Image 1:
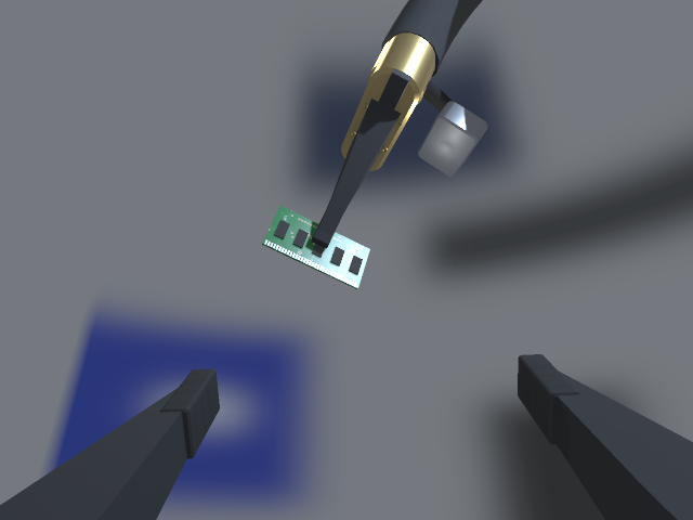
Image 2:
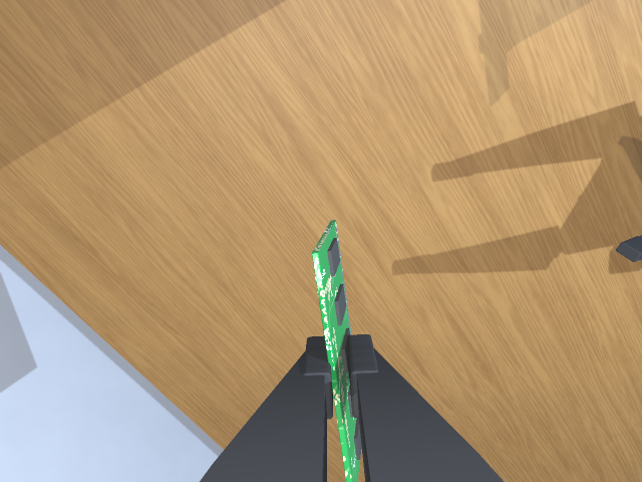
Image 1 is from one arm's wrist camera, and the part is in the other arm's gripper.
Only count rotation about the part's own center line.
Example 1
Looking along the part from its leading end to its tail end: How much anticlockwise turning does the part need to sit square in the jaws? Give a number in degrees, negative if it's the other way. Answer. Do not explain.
5

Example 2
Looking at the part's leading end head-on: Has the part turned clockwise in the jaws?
Yes

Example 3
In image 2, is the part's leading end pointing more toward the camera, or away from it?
Away

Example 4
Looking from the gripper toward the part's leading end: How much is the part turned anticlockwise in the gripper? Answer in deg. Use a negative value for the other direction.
5

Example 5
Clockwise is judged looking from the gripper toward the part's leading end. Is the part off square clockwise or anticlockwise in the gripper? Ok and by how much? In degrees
5° anticlockwise
